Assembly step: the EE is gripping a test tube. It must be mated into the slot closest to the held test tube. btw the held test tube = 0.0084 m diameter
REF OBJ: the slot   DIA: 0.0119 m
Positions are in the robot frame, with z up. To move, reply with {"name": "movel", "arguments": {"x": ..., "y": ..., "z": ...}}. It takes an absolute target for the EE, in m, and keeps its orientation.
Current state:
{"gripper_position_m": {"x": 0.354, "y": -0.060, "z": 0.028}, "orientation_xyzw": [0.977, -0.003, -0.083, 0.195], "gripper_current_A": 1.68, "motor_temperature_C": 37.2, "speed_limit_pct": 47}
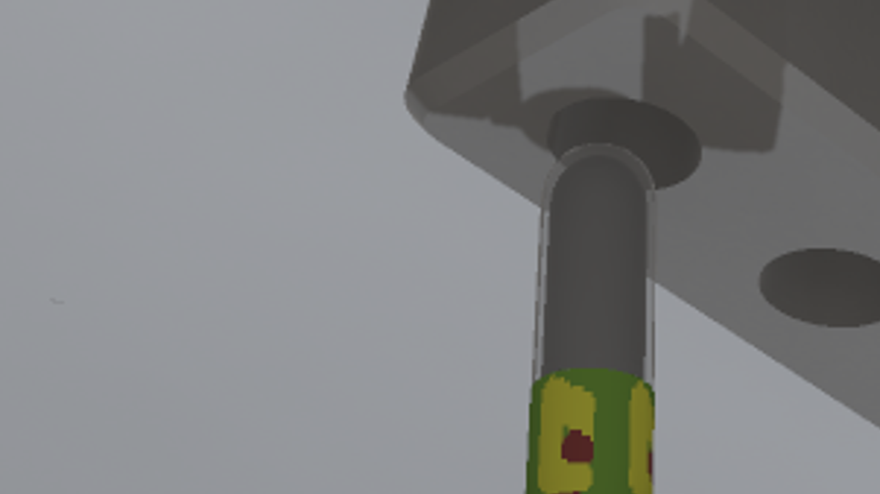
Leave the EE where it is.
{"name": "movel", "arguments": {"x": 0.354, "y": -0.060, "z": 0.028}}

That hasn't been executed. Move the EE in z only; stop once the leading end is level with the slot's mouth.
{"name": "movel", "arguments": {"x": 0.354, "y": -0.060, "z": 0.025}}
